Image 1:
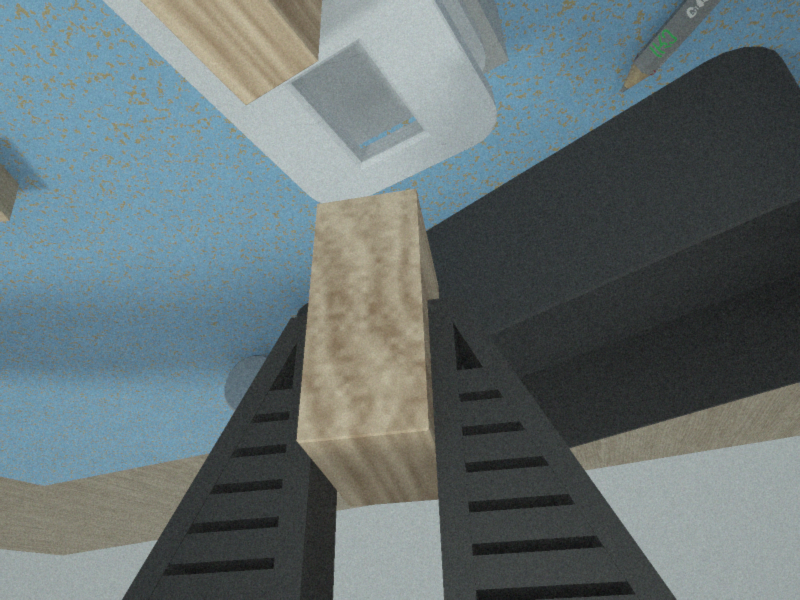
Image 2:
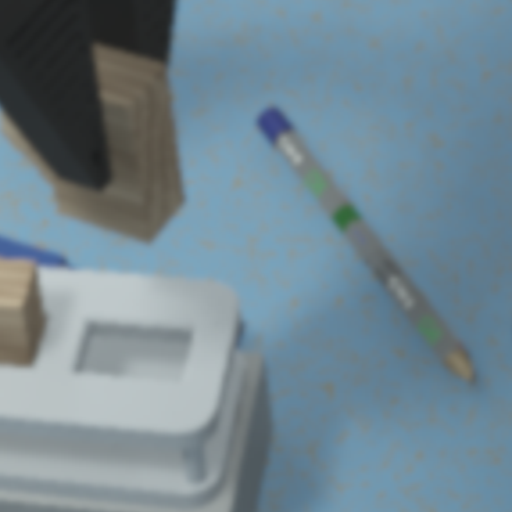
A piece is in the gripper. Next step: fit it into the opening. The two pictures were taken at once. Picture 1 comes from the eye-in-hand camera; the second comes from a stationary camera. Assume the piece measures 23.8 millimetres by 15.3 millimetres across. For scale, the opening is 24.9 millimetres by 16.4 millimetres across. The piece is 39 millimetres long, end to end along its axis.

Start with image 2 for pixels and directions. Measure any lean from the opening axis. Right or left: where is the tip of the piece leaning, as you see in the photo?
right
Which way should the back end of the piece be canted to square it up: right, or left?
It should be canted right.
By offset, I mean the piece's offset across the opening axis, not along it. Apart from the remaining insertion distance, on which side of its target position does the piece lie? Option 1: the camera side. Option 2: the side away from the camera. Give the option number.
2
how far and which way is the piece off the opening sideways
0.8 mm right
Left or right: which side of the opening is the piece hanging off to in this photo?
right
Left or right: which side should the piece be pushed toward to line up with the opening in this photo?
left
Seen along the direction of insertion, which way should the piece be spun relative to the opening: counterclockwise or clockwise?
It should be spun counterclockwise.
